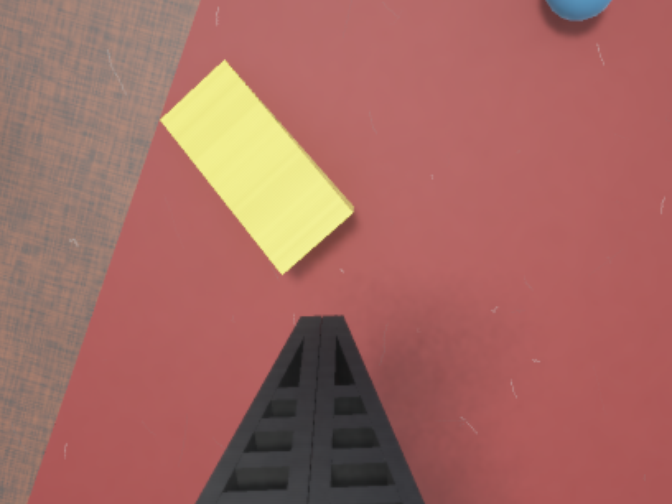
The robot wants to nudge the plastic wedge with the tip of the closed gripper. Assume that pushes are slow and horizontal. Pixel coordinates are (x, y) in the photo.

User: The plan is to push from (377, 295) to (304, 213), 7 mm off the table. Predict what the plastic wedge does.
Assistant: It slides along with almost no turn.
